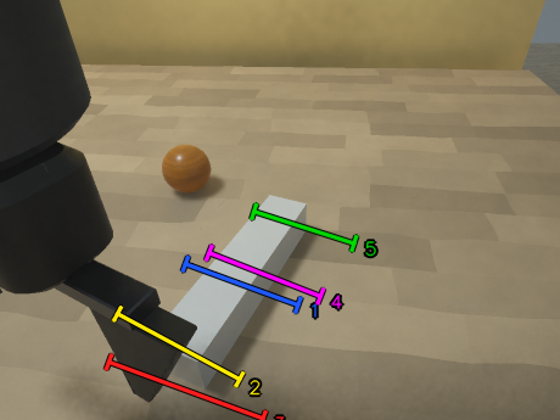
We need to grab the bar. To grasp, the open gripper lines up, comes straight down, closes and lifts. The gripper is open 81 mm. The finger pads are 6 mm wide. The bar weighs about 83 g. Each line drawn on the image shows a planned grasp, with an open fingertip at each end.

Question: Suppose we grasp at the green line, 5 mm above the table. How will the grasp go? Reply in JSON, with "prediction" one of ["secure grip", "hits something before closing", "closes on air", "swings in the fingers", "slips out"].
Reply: {"prediction": "secure grip"}
